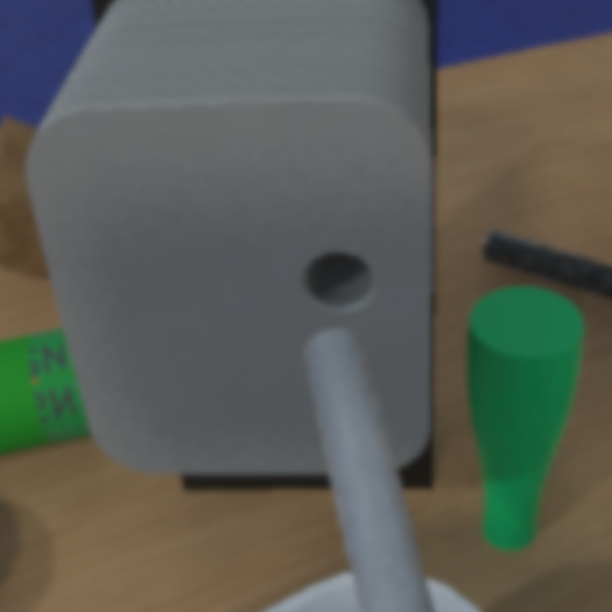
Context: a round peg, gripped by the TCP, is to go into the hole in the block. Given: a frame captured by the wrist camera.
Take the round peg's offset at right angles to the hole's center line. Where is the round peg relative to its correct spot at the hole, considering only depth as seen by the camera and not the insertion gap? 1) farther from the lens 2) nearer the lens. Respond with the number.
2
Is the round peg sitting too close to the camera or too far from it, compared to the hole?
Too close
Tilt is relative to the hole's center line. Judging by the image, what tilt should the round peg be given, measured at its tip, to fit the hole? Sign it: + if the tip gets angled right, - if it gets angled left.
12.9°
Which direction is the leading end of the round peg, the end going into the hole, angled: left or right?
left
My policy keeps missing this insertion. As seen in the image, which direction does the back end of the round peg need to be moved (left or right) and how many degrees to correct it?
Left, 12.9 degrees
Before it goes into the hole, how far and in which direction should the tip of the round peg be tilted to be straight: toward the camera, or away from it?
5.2° away from the camera
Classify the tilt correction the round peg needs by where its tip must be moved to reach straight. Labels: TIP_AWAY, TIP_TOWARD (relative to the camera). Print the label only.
TIP_AWAY
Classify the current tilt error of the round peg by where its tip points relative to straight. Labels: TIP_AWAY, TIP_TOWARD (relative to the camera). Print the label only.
TIP_TOWARD
